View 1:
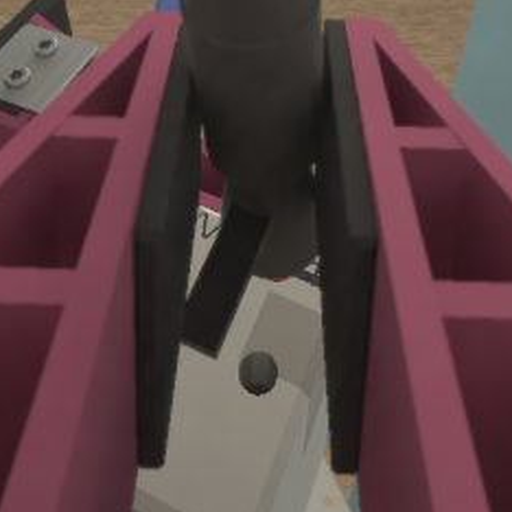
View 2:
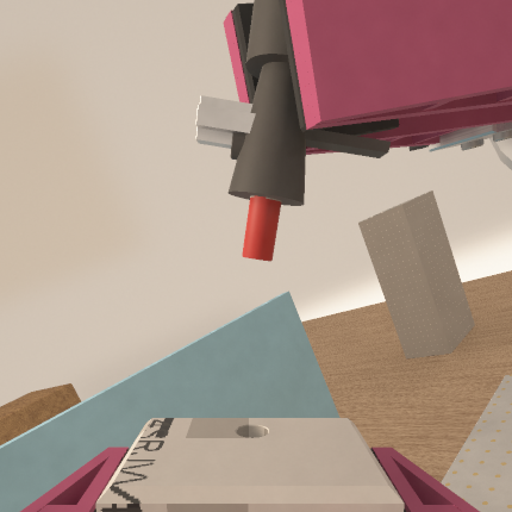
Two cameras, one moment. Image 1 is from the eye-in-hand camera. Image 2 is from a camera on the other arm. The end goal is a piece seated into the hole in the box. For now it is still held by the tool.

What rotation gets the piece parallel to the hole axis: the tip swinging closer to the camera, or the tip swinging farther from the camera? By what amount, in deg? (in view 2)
closer, 1°
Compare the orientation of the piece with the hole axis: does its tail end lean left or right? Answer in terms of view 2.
right
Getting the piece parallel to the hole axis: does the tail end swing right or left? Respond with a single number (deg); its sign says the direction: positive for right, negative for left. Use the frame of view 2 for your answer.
-9
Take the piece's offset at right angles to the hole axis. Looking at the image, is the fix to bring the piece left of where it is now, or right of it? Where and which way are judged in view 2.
The fix is to bring it left.
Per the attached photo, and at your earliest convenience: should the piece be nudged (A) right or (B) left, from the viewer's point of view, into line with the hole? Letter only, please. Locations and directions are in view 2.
B
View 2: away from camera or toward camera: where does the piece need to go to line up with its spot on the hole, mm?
toward camera, 1.9 mm
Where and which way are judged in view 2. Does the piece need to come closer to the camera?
Yes.
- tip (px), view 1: (277, 260)
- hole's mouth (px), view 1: (257, 372)
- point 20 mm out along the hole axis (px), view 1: (262, 276)
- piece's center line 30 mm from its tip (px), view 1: (259, 86)
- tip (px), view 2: (257, 259)
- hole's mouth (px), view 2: (252, 430)
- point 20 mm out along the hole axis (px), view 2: (252, 297)
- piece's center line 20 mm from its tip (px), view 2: (280, 101)
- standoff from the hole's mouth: 25.1 mm
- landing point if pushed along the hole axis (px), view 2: (256, 425)
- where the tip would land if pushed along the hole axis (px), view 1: (270, 385)
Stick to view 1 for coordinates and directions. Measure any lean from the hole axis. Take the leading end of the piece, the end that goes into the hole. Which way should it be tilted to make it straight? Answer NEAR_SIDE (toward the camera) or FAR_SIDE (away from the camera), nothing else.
NEAR_SIDE
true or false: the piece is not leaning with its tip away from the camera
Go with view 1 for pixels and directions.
false
